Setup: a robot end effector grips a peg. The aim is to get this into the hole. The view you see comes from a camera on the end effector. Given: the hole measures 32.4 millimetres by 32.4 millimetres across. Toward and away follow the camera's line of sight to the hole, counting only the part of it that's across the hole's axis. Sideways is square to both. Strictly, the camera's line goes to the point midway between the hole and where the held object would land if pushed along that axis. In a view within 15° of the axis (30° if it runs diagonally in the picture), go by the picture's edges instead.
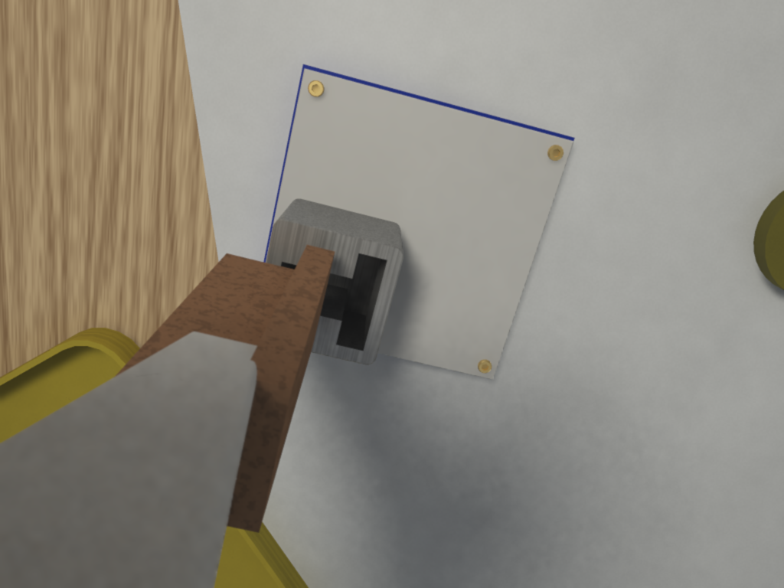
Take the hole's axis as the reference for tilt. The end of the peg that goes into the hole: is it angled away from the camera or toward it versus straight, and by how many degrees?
Toward the camera, 1.9°
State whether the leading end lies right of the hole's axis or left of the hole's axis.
Left
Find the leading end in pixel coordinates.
[273, 287]
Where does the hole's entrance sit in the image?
[326, 295]
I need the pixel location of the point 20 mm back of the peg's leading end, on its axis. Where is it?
[260, 310]
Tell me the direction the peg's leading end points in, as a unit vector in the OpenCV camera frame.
[0.00, -0.34, 0.94]
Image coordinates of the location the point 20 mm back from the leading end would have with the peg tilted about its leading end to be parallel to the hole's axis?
[261, 308]
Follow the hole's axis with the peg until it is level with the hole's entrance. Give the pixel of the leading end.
[277, 279]
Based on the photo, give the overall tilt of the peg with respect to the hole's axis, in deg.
1.9
